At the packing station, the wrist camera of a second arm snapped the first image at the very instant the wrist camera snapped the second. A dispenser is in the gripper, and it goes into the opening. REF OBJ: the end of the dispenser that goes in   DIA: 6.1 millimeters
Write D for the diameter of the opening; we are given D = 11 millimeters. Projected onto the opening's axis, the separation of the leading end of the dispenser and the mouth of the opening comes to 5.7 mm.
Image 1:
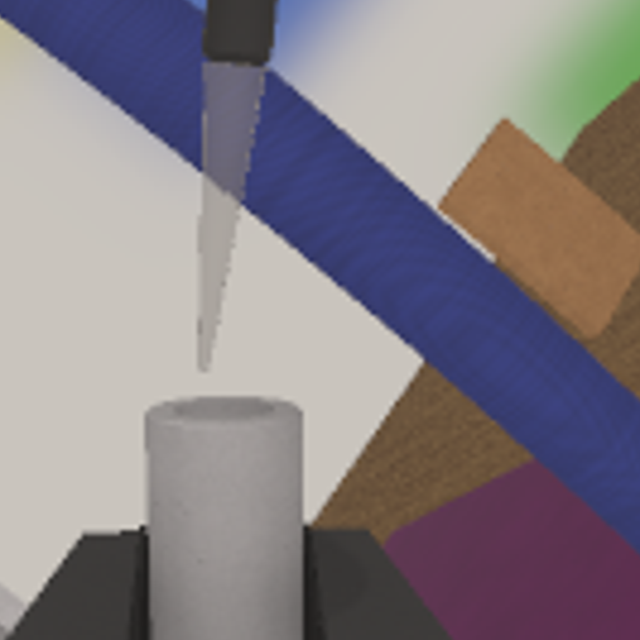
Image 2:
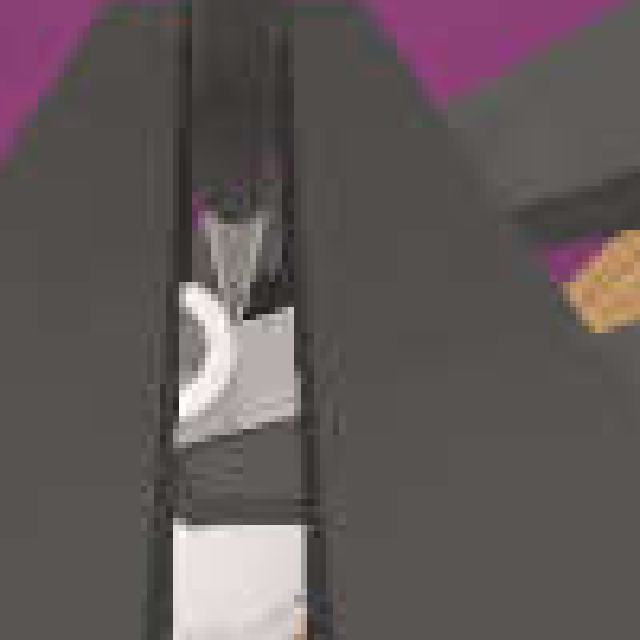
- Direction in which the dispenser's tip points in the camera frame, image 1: [-0.10, 0.96, 0.25]
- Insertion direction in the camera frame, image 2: [0.03, 0.51, 0.86]
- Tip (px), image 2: (234, 328)
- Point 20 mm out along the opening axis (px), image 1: (220, 223)
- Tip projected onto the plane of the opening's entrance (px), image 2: (234, 342)
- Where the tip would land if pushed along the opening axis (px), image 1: (204, 423)
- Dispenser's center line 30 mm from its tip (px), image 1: (234, 71)
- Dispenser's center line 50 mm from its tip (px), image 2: (235, 84)
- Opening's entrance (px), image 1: (223, 408)
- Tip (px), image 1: (203, 368)
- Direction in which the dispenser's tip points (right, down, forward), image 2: [0.02, 0.61, 0.79]
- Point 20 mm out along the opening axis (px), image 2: (148, 293)
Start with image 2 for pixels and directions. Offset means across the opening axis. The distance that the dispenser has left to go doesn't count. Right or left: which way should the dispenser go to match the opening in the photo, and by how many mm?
Left, 8.3 mm
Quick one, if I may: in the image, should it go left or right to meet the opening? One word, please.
left
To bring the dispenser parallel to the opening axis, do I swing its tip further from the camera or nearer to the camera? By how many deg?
Further, 7.3°
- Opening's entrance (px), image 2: (157, 347)
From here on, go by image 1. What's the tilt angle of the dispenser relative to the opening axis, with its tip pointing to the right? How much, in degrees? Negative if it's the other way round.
-6.9
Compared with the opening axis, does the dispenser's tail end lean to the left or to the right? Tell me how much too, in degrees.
Right, 6.9°
